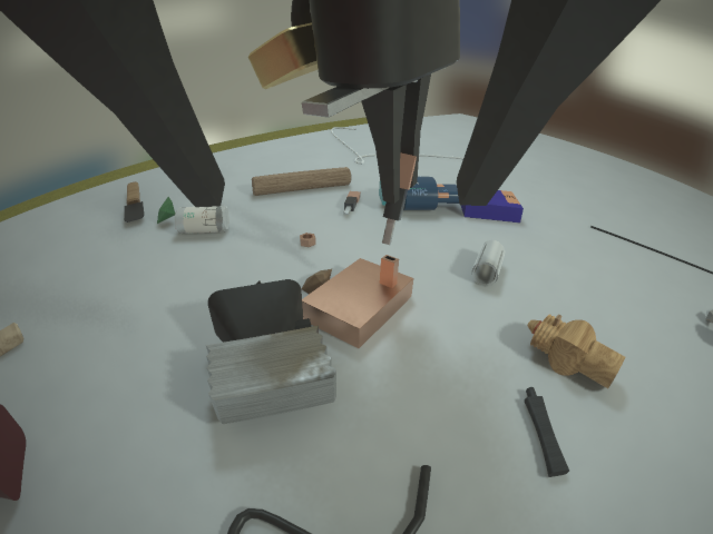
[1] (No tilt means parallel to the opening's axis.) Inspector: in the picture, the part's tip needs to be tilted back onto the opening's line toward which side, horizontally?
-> Right

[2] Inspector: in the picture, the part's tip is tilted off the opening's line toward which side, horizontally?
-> Left

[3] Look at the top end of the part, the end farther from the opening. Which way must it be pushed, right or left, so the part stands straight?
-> Left

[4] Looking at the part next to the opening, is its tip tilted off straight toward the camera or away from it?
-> Its tip is tilted off toward the camera.

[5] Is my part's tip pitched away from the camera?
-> No.

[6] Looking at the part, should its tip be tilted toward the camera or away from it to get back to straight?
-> away

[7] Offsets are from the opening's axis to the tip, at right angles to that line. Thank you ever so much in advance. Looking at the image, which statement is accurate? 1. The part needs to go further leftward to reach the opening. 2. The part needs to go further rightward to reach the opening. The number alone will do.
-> 2

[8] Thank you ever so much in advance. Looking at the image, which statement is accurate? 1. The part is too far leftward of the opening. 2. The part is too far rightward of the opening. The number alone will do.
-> 1
